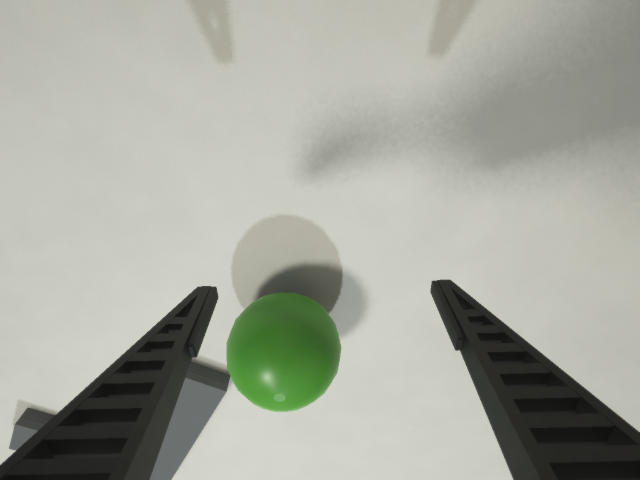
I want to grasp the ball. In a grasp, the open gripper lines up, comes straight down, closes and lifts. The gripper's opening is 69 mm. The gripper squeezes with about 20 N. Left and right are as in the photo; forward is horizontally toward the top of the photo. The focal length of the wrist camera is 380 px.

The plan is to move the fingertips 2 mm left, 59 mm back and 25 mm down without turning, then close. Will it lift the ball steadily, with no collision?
No

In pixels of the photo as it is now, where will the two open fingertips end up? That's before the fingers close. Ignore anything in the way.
[242, 361] and [392, 357]
